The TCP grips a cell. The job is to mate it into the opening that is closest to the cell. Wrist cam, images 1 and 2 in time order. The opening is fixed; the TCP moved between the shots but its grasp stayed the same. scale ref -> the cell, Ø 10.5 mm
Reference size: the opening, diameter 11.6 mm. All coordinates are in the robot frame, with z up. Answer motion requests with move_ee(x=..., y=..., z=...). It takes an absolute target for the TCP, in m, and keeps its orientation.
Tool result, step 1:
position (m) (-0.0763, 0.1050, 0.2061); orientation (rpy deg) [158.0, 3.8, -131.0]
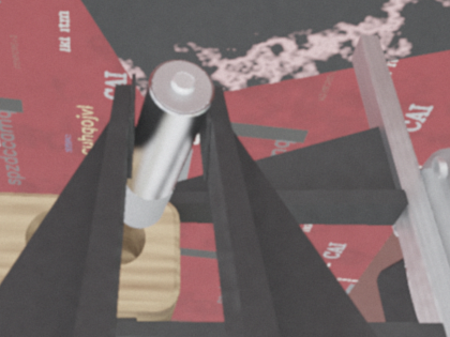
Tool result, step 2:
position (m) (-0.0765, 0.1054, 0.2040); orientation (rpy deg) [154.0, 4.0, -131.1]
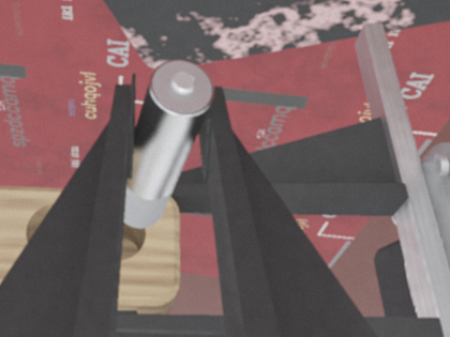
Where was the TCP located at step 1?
(-0.0763, 0.1050, 0.2061)

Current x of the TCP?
-0.0765
